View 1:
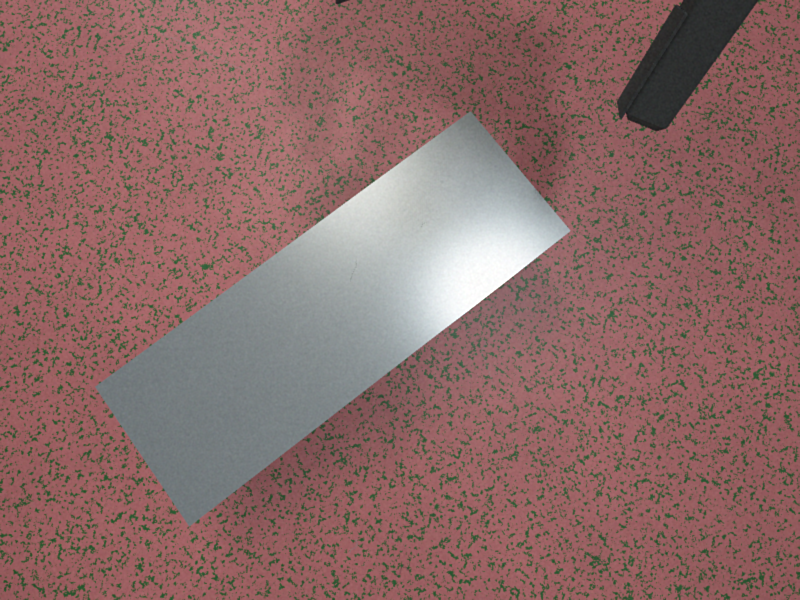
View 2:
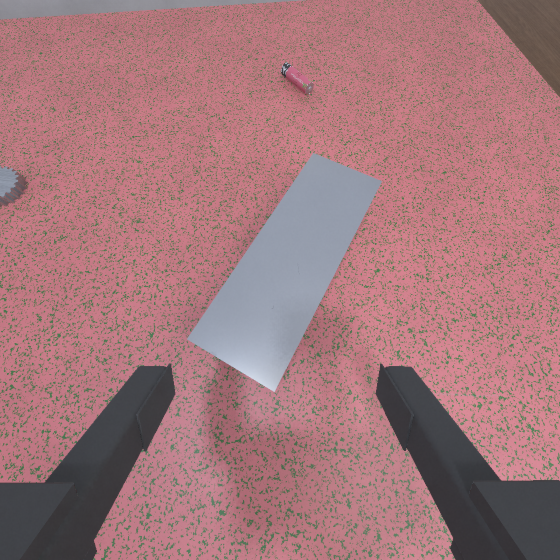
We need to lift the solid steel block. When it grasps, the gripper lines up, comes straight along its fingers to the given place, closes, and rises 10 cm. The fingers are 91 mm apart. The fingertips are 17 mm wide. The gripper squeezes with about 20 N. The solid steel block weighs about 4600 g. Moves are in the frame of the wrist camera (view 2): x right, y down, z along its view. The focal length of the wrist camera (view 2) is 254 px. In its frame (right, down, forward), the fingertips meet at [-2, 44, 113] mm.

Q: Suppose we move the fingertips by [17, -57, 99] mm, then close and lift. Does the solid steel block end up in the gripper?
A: No

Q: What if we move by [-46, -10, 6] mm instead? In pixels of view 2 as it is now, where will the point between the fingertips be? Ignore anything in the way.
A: [178, 351]

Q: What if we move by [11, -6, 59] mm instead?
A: [293, 336]
